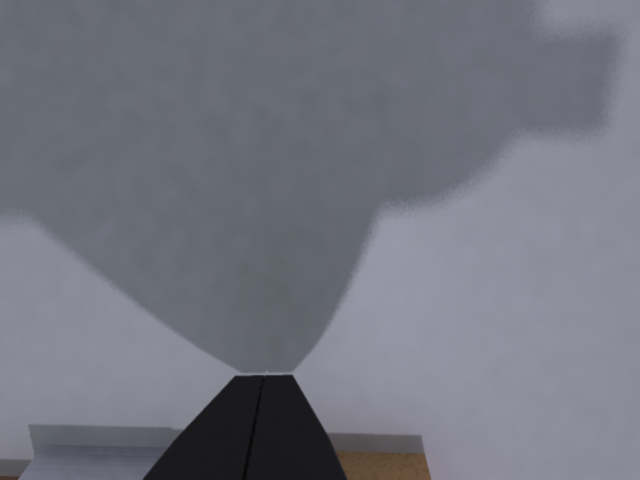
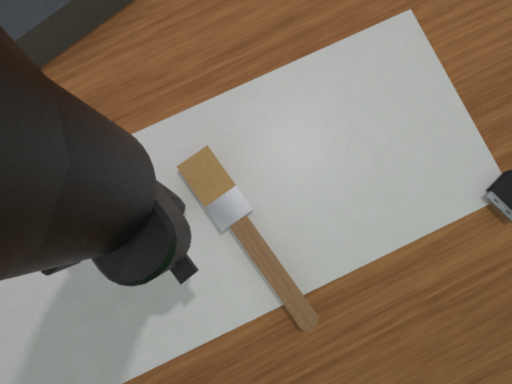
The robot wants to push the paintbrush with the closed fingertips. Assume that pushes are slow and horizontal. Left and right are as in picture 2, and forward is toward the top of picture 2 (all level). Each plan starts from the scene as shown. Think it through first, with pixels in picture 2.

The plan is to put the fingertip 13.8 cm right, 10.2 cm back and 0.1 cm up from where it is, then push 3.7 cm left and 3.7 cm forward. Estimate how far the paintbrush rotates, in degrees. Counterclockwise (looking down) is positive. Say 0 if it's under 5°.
Center of mass: [242, 227]
Path: [335, 323] to [292, 278]
The line of the push goes through the center of mass.
That leaves almost no lever to turn it.
Answer: 0

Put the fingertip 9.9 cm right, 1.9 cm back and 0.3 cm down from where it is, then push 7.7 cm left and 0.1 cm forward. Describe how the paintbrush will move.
Center of mass: [242, 227]
Path: [288, 226] to [202, 224]
Looking along the push, its line passes 0.1 cm right of the center of mass.
That leaves almost no lever to turn it.
Answer: It slides along with almost no turn.
